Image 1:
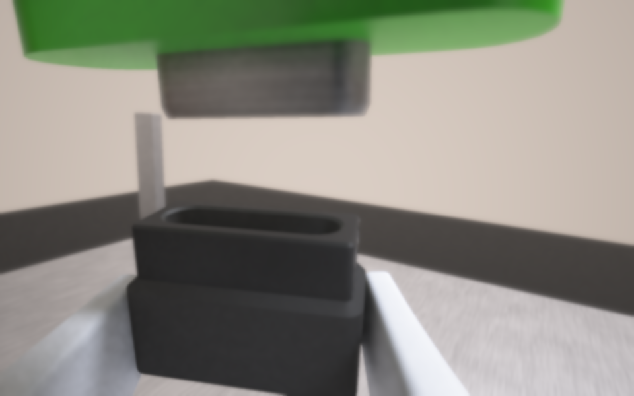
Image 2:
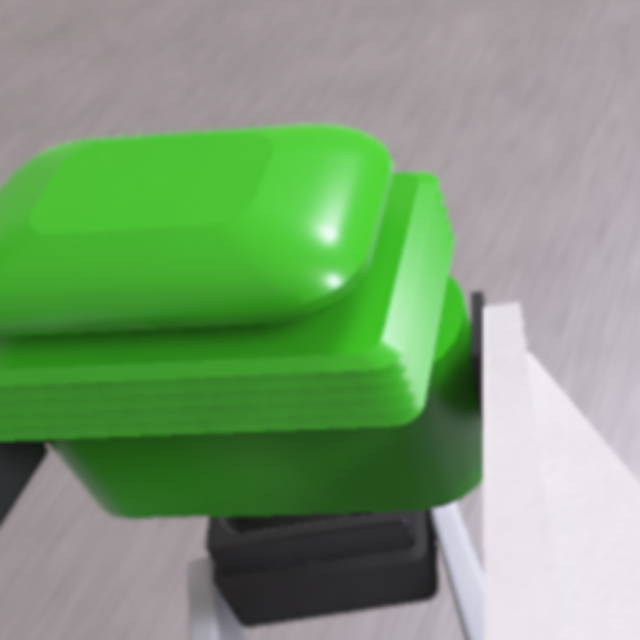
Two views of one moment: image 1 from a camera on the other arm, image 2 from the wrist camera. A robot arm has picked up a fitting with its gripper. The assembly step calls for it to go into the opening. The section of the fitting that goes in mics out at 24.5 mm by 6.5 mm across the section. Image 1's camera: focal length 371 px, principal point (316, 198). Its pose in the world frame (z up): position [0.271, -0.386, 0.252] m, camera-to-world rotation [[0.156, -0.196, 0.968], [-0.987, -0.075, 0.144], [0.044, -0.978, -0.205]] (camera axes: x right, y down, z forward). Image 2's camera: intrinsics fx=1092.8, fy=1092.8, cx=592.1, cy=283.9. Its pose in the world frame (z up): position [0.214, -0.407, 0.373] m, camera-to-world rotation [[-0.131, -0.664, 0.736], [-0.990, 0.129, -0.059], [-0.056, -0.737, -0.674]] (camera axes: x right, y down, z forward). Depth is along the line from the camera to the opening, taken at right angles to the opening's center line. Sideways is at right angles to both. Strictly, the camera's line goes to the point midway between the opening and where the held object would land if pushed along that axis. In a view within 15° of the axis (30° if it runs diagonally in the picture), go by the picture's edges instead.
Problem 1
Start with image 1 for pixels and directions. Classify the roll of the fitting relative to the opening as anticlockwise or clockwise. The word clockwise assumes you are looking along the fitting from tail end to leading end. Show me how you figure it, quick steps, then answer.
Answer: Across its leading end, its midline runs from (175, 118) to (362, 115)
Matched to the opening, that would run from (165, 118) to (364, 115)
So it's rolled about 10° clockwise
=> Clockwise

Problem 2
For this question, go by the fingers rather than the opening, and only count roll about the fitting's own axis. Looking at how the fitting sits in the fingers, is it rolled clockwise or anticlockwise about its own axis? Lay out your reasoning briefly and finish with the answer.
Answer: Across its leading end, its midline runs from (175, 118) to (362, 115)
Square in the fingers, that would run from (165, 118) to (364, 115)
So it's rolled about 10° clockwise
=> Clockwise

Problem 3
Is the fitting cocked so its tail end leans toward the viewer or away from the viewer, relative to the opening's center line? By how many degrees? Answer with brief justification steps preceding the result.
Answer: Leading end at (260, 117)
10 mm back along its center line: (255, 19)
If it were straight, that would be at (258, 18)
The difference has a component of 1.0 px away from the viewer
At about 1.7 px/mm, that's 1.0 / 1.7 = 0.6 mm
Its tail end leans asin(0.6 / 10) = 3° that way, so its leading end points toward the viewer
=> 3 deg away

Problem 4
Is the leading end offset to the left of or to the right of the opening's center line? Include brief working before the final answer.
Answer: Leading end at (260, 117), opening at (251, 218)
Gap along the axis ≈ 14.8 mm
Pushed straight in, it lands at (262, 240)
Its miss has a component of 10.3 px to the right
Scale that way ≈ 7.64 px/mm
Offset = 10.3 / 7.64 = 1.3 mm
=> Right

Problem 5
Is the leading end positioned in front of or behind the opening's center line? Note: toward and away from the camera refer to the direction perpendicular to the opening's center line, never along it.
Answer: In front

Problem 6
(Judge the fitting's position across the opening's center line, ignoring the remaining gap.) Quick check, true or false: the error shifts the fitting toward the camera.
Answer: True
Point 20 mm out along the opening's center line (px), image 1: (248, 71)
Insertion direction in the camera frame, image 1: [-0.03, 0.96, 0.28]
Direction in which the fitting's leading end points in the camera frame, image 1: [0.02, 0.97, 0.23]
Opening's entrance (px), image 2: (307, 500)
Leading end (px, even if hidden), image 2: (307, 484)
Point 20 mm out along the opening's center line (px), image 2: (272, 423)
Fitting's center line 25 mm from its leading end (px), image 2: (247, 367)
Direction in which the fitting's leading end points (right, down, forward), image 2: [0.11, 0.70, 0.70]
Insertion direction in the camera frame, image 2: [0.05, 0.68, 0.73]
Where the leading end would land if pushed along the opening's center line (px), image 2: (331, 539)

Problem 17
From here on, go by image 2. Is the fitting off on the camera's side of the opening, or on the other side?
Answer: the camera's side
